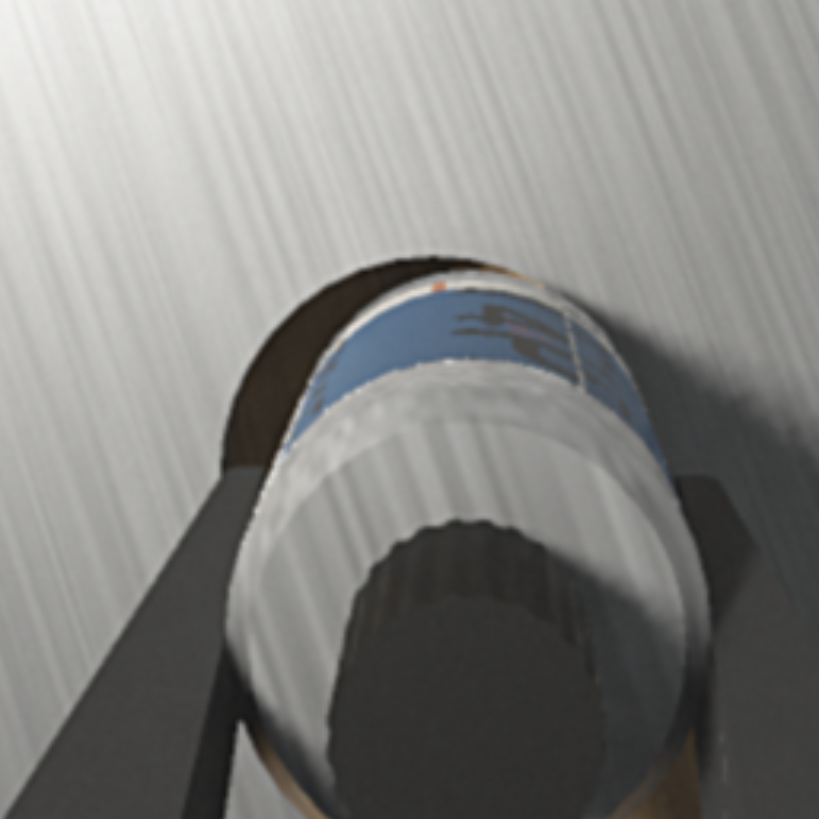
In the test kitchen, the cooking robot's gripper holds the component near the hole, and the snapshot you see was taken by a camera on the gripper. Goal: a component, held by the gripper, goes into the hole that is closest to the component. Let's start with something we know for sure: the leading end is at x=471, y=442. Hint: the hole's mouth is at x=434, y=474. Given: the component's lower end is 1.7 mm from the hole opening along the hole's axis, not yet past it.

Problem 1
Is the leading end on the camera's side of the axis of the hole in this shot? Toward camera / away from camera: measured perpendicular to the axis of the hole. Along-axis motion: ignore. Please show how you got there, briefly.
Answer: Leading end at x=471, y=442, hole at x=434, y=474
Gap along the axis ≈ 1.7 mm
Pushed straight in, it lands at x=472, y=437
Its miss has a component of 43.0 px towards the camera
Scale that way ≈ 10.36 px/mm
Offset = 43.0 / 10.36 = 4.2 mm
=> yes
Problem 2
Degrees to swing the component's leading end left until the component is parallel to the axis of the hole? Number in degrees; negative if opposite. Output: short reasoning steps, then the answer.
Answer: Leading end at x=471, y=442
50 mm back along its center line: x=467, y=704
If it were straight, that would be at x=445, y=693
The difference has a component of 22.4 px right
At about 15.94 px/mm, that's 22.4 / 15.94 = 1.4 mm
Its rear end leans asin(1.4 / 50) = 2° that way, so its leading end points left
=> -2
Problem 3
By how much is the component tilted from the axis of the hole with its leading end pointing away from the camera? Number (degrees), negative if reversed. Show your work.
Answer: If it were straight, the component would be seen about 17° from end-on
It's seen about 18° from end-on
Its rear end leans 18 - 17 = 1° away from the camera, so its leading end points towards the camera
=> -1
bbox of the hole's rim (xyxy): [219, 256, 649, 698]
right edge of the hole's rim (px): x=648, y=507
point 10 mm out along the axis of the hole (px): x=427, y=511
